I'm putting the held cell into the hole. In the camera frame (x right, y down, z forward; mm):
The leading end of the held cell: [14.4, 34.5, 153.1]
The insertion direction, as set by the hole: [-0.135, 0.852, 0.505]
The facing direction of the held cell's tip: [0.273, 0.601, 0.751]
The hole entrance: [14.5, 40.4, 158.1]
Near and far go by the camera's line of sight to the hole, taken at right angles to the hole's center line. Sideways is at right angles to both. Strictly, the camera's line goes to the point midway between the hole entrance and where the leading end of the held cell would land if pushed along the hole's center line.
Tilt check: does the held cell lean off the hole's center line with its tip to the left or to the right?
Right
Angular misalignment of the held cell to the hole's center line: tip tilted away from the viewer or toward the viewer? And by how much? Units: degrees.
26.5° away
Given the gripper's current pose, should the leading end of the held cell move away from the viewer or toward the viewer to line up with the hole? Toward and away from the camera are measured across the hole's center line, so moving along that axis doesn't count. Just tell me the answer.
Away
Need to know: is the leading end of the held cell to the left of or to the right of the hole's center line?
Left
